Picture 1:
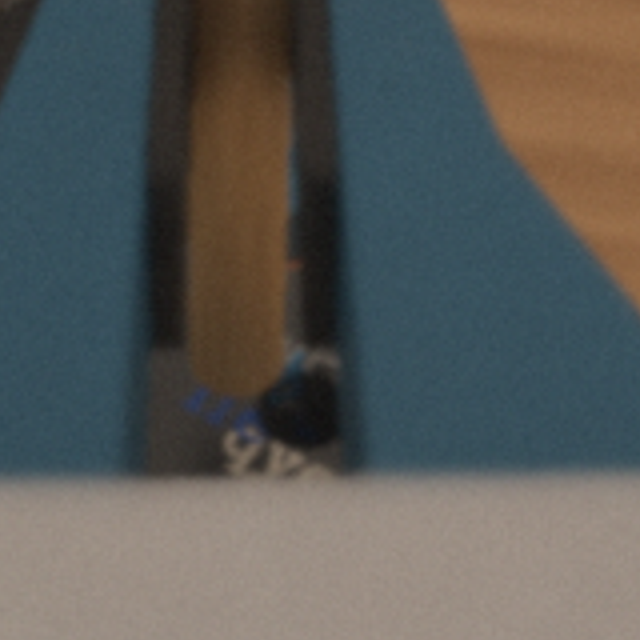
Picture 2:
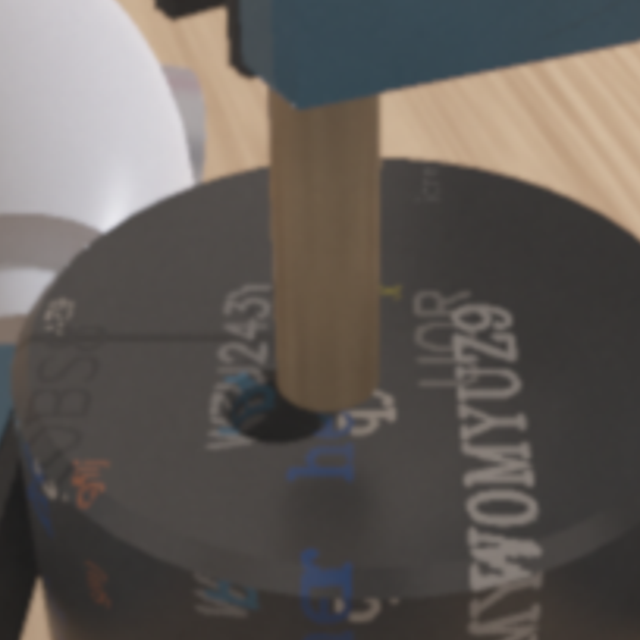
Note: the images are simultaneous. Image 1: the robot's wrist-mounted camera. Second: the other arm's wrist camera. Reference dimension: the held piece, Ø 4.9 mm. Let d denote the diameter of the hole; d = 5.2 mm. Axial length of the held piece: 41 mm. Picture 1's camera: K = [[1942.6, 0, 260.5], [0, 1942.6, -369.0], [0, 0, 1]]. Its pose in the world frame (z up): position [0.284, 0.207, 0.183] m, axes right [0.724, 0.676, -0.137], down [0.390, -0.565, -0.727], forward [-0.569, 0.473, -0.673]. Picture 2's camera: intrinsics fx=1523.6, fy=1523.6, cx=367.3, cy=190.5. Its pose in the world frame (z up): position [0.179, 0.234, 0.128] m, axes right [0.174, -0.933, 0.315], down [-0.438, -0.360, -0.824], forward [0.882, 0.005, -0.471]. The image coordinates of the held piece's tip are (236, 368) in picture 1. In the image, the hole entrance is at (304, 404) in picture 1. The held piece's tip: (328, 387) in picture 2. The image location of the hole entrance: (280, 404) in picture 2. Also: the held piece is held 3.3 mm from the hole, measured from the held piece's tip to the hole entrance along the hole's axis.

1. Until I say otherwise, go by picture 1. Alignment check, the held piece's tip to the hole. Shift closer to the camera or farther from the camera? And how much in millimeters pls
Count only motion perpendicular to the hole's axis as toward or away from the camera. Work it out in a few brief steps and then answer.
Picture 1: leading end at (236, 368), hole at (304, 404)
Picture 2: leading end at (328, 387), hole at (280, 404)
Let g be the gap along the axis, d the offset away from picture 1's camera, and s the offset to the right in picture 1
s ≈ -3.7 mm
In picture 1 it looks 1.6 mm out along the axis: 0.67 g + 0.74 d + 0.02 s = 1.6
In picture 2 it looks 0.7 mm out along the axis: 0.77 g - 0.29 d + 0.56 s = 0.7
Solving: g = 3.3 mm, d = -0.7 mm
Final answer: farther, 0.7 mm
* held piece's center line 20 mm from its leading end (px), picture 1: (240, 69)
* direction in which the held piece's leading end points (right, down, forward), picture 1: [-0.02, 0.89, 0.45]
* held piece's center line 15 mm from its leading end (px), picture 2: (323, 113)
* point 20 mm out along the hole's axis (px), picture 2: (266, 50)
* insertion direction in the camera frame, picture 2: [0.00, 0.85, 0.52]
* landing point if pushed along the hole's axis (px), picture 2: (329, 440)
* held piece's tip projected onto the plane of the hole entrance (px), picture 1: (236, 413)
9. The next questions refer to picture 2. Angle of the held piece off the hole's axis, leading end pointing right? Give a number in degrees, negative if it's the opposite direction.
0
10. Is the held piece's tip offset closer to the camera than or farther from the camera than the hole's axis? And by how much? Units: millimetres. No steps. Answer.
closer, 2.9 mm
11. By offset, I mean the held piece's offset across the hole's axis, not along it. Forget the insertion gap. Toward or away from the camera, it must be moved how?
Away from the camera
